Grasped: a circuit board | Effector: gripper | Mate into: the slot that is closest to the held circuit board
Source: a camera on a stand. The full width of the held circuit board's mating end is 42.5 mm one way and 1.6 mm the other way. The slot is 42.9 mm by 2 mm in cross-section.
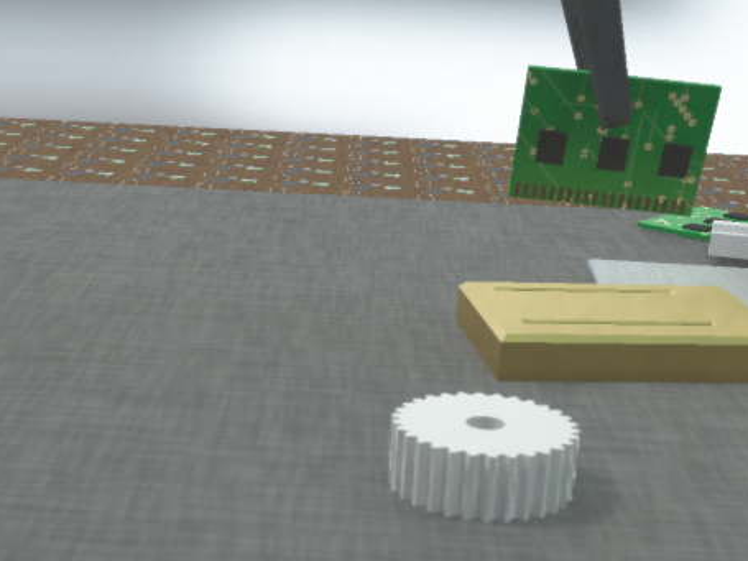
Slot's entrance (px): [584, 290]
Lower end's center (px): [598, 205]
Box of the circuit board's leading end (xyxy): [508, 193, 689, 217]
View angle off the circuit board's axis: 63°
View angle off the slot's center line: 76°
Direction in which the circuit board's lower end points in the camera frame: [-0.07, 0.80, 0.60]
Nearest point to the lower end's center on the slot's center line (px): [593, 205]
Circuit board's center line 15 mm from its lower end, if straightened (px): [605, 140]
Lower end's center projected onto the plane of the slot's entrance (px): [589, 290]

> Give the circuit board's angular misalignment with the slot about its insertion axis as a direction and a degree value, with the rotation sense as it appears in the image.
clockwise 12 deg

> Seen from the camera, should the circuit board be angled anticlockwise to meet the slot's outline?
Yes

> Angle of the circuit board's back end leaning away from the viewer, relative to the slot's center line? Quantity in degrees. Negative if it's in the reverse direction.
-17

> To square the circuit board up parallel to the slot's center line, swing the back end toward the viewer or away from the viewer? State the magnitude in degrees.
Away, 17°

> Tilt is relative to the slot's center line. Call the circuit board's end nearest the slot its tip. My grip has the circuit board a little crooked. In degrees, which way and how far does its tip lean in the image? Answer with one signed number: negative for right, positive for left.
5°
